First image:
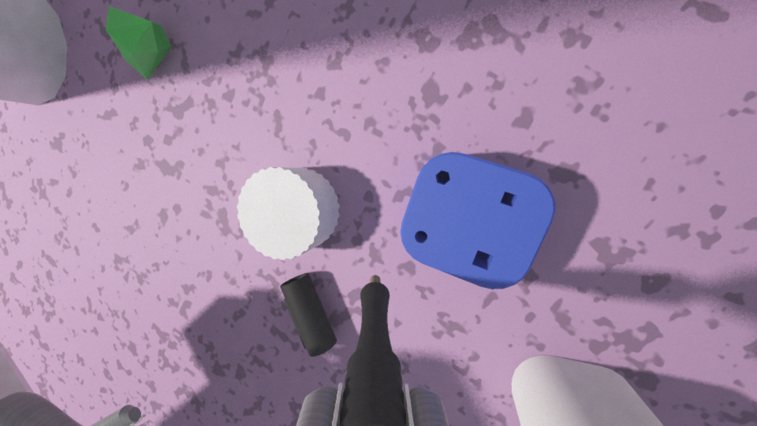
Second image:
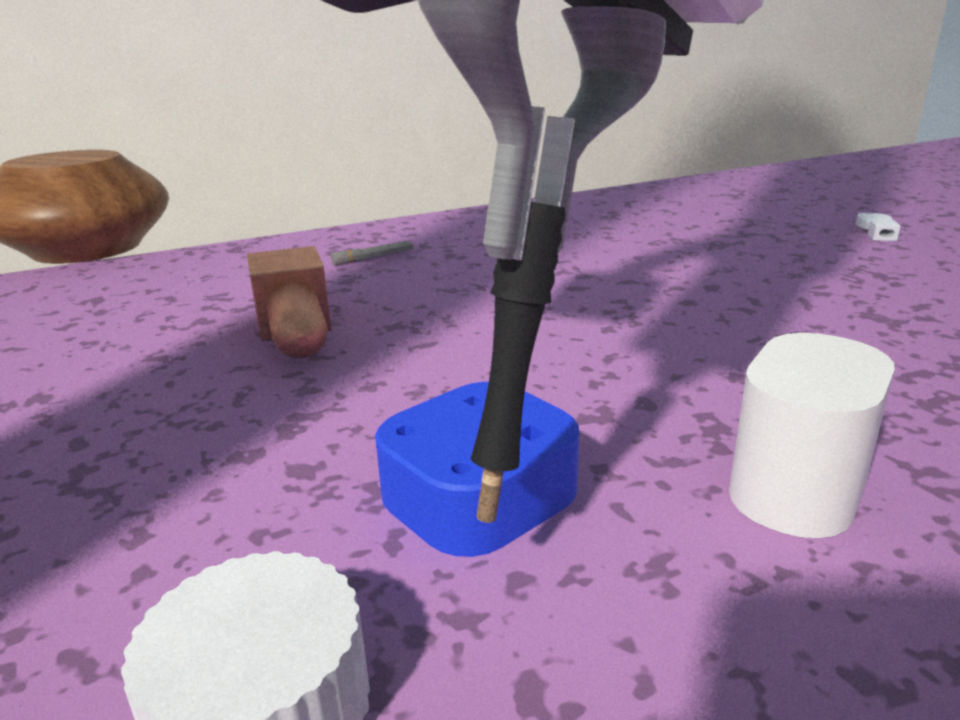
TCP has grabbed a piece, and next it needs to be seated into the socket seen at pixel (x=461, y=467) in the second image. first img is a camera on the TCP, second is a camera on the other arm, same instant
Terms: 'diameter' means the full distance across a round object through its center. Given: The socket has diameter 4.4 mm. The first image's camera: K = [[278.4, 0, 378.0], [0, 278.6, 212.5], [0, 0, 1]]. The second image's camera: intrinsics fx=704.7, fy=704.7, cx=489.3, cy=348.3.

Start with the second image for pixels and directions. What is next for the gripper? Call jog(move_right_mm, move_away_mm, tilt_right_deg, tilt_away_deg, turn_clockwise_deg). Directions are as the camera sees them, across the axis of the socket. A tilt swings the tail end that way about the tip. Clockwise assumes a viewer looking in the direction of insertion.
jog(-4.8, 21.9, -10, -11, 0)
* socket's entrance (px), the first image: (421, 237)
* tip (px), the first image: (375, 279)
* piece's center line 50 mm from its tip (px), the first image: (373, 394)
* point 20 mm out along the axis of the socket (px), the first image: (413, 253)
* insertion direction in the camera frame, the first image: [0.25, -0.14, 0.96]
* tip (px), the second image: (486, 518)
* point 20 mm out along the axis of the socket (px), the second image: (457, 388)
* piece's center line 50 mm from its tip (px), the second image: (526, 261)
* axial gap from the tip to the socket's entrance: 3 mm
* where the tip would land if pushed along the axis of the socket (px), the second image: (486, 531)
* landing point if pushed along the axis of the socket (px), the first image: (377, 276)

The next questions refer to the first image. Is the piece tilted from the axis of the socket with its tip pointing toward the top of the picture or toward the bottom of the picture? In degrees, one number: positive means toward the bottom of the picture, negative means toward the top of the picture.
-2.2

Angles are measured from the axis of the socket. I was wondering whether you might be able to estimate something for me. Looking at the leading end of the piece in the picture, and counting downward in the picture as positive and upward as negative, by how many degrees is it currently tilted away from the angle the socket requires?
-2.2°

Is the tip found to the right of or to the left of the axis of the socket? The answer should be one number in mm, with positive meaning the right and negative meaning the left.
-16

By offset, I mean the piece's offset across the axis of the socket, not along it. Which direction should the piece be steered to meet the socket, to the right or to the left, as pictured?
It should be steered to the right.
